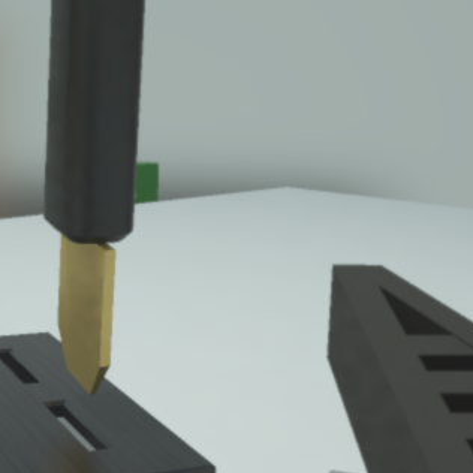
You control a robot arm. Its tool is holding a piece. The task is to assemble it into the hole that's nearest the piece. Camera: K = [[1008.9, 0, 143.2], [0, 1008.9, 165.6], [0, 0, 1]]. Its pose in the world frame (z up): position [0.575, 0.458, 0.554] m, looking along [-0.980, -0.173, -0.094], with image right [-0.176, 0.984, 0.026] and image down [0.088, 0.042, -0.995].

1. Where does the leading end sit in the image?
[80, 381]
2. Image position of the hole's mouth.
[76, 423]
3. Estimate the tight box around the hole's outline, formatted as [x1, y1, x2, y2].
[46, 401, 110, 449]
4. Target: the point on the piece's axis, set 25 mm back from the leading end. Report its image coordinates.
[86, 260]
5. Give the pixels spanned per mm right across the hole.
5.1
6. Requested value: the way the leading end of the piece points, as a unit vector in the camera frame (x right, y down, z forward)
[-0.05, 0.98, 0.18]
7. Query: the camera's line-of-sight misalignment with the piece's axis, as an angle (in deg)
68 degrees
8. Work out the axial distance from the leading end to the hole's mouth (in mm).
6.6 mm
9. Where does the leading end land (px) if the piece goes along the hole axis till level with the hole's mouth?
[80, 413]
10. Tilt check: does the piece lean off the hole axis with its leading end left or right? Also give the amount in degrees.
Left, 1 degree
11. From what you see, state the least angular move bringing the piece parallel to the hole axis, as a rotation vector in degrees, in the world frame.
[2, -5, 0]
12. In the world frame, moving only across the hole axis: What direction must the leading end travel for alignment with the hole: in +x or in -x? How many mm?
+x, 5.9 mm
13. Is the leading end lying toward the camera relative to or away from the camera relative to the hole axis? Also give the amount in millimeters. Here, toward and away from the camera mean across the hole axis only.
Away, 5.9 mm
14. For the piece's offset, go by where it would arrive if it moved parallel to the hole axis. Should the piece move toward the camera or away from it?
toward
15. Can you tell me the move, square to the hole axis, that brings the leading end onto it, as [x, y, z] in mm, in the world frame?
[5.9, 0.7, 0.0]
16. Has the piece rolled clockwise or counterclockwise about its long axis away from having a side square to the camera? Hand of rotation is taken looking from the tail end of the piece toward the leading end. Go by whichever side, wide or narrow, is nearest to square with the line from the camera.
Counterclockwise
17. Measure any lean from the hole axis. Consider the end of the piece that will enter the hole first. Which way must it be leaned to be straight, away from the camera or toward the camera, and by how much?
Toward the camera, 5°
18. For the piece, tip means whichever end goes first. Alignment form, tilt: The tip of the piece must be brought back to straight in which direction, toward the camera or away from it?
The tip must be brought back 5° toward the camera.
